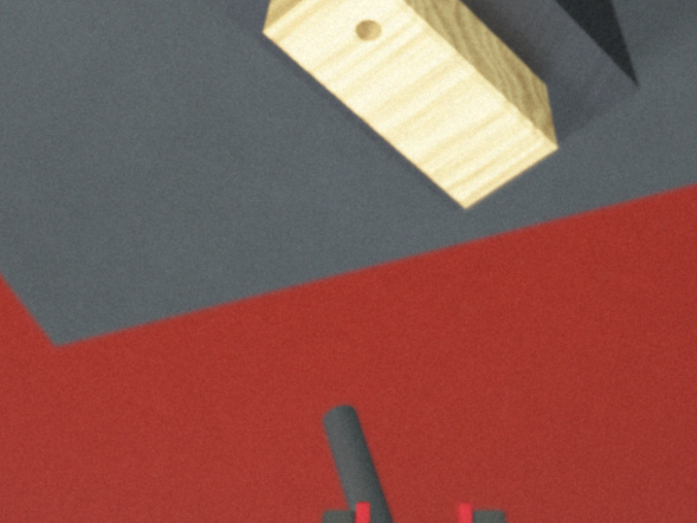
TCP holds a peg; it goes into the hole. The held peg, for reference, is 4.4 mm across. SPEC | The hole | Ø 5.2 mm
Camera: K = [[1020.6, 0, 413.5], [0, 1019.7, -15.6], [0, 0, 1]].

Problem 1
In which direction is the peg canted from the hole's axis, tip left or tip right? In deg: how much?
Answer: Left, 19°
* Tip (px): [339, 417]
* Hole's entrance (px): [368, 32]
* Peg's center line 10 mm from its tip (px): [362, 488]
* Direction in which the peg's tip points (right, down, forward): [-0.32, -0.48, 0.82]
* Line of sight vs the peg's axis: 54°
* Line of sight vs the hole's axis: 33°
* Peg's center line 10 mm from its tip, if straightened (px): [334, 492]
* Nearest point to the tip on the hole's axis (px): [340, 416]
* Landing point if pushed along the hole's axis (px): [367, 32]
